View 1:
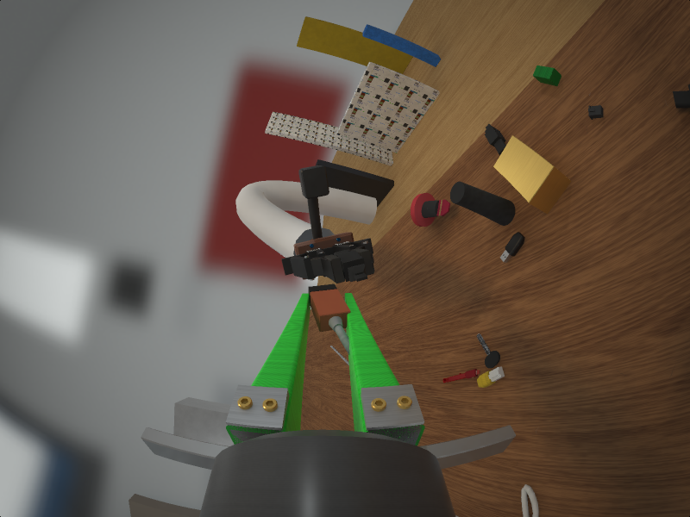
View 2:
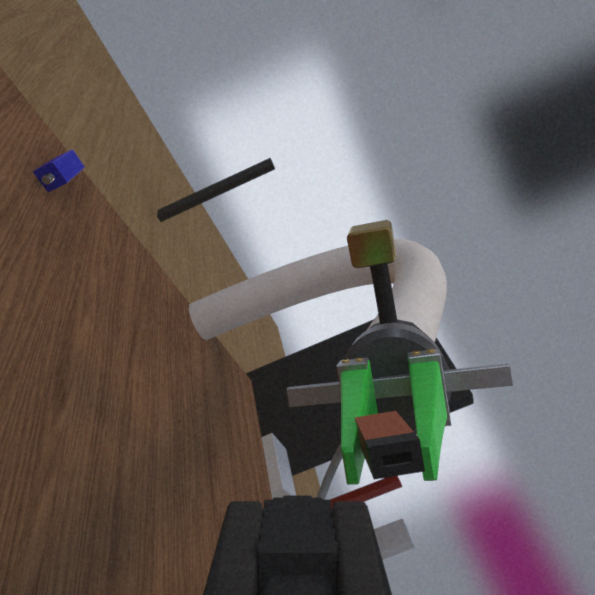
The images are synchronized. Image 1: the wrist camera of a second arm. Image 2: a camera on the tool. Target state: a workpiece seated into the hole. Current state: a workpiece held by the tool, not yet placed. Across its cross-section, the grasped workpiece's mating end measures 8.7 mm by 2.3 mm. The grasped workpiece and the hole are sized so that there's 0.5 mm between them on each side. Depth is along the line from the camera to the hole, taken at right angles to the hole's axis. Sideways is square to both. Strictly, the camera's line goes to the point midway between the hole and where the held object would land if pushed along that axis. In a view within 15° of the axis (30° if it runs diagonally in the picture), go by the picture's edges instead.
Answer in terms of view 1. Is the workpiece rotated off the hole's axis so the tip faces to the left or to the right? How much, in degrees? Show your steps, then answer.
Tip at [362, 279]
50 mm back along its center line: [343, 256]
If it were straight, that would be at [343, 256]
The difference has a component of 0.0 px to the left
At about 1.1 px/mm, that's 0.0 / 1.1 = 0.0 mm
Its rear end leans asin(0.0 / 50) = 0° that way
=> 0°
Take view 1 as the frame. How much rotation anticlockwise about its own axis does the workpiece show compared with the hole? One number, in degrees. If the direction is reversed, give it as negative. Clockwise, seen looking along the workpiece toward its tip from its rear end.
-9
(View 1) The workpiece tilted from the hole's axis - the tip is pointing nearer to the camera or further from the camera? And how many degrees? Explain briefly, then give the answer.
Tip at [362, 279]
50 mm back along its center line: [343, 256]
If it were straight, that would be at [343, 256]
The difference has a component of 0.0 px nearer to the camera
At about 0.99 px/mm, that's 0.0 / 0.99 = 0.0 mm
Its rear end leans asin(0.0 / 50) = 0° that way
=> 0°
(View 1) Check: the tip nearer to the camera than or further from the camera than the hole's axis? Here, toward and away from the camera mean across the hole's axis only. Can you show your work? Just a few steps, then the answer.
View 1: tip at [362, 279], hole at [321, 292]
View 2: tip at [297, 499], hole at [396, 459]
Let g be the gap along the axis, d the offset away from view 1's camera, and s the offset to the right in view 1
s ≈ 29.1 mm
In view 1 it looks -3.4 mm out along the axis: 0.5 g - 0.85 d + 0.14 s = -3.4
In view 2 it looks -4.7 mm out along the axis: 0.41 g + 0.56 d - 0.72 s = -4.7
Solving: g = 15.3 mm, d = 17.8 mm
=> further
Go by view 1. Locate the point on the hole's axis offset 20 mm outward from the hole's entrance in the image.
[315, 280]
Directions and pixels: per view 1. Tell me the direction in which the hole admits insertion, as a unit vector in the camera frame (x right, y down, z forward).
[0.29, 0.34, -0.90]
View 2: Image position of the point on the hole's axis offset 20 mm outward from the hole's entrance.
[412, 485]
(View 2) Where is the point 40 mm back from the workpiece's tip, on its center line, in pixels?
[297, 591]
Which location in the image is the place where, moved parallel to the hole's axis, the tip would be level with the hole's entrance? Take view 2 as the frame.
[297, 477]
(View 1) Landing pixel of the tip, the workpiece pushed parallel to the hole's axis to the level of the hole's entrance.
[369, 287]
